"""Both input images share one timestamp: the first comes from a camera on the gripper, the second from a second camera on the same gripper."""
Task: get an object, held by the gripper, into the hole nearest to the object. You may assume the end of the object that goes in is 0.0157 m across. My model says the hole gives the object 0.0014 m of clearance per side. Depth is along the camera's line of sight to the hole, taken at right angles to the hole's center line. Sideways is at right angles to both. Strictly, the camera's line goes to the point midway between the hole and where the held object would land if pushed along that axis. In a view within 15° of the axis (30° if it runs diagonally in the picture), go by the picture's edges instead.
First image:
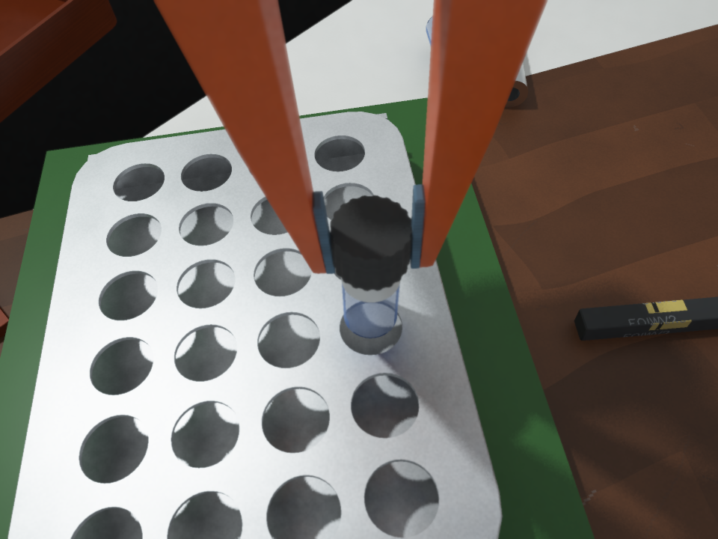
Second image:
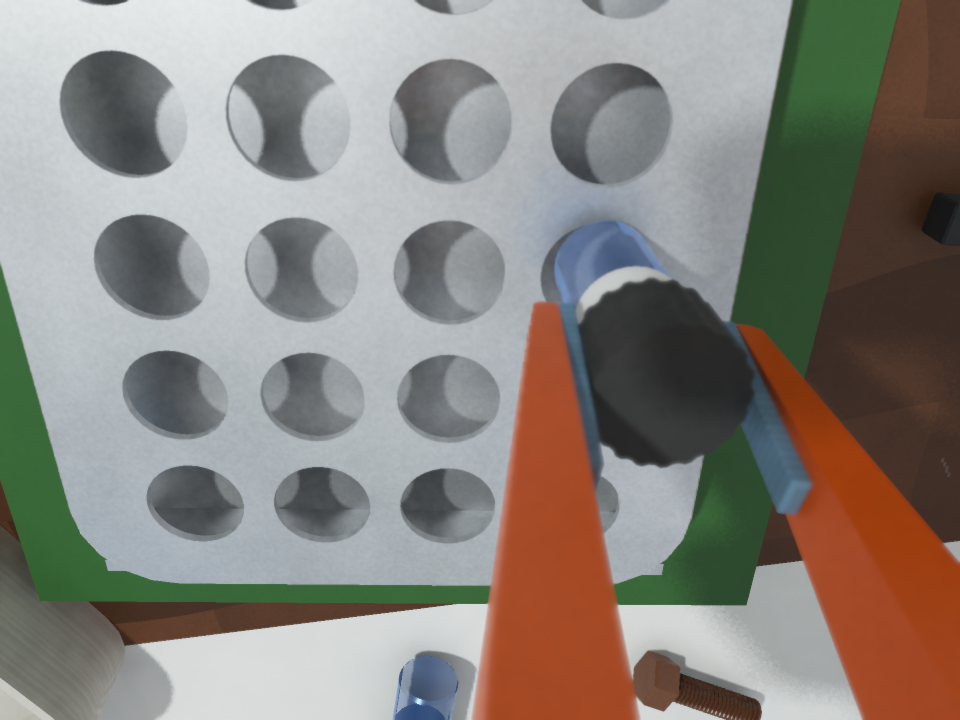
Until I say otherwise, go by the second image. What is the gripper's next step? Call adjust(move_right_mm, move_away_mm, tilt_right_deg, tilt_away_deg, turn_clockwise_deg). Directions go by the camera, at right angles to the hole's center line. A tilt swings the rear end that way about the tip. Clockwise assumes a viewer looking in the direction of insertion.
adjust(-1.5, 2.3, -2, -1, 0)
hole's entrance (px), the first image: [370, 326]
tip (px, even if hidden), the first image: [370, 316]
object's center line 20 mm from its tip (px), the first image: [370, 278]
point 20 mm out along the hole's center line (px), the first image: [367, 289]
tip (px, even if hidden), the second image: [601, 264]
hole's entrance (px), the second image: [596, 276]
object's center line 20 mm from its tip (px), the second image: [628, 317]
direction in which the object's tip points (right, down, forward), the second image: [-0.06, -0.48, 0.88]
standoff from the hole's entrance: 1 mm
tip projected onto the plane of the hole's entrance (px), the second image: [600, 261]
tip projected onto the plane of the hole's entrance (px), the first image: [370, 318]
